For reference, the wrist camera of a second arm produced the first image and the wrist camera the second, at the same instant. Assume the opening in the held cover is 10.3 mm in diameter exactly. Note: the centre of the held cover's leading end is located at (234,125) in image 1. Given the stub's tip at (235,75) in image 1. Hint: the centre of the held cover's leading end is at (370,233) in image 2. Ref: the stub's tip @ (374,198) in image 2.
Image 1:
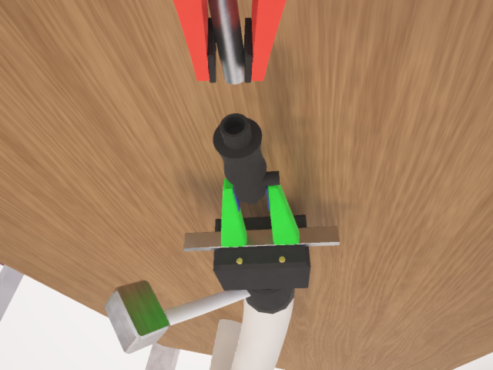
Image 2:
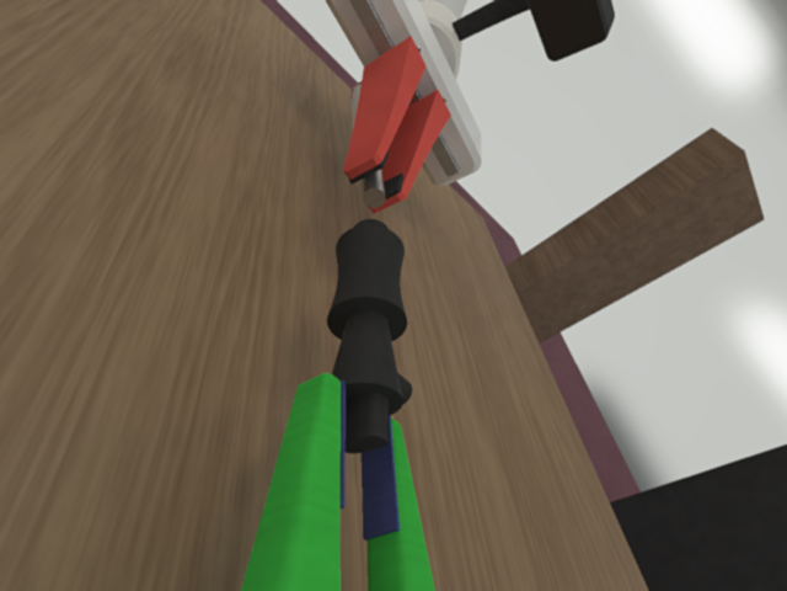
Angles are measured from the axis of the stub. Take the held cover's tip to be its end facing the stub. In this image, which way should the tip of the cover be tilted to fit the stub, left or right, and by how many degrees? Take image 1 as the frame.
Right, 2 degrees
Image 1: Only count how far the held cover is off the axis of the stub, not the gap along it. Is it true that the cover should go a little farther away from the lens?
No
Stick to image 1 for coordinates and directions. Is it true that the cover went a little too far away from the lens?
Yes
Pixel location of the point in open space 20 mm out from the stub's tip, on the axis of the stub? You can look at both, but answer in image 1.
(240,110)
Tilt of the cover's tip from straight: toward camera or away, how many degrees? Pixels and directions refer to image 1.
Toward, 5°
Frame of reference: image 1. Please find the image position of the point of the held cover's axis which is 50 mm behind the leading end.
(246,174)
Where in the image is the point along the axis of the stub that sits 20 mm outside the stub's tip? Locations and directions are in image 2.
(376,225)
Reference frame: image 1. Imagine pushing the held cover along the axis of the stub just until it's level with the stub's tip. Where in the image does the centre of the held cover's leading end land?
(224,76)
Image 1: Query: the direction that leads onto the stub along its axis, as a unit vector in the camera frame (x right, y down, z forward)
[-0.11, -0.53, -0.84]
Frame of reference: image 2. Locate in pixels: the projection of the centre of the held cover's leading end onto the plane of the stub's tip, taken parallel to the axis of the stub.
(368,191)
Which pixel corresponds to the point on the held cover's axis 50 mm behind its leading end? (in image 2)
(366,346)
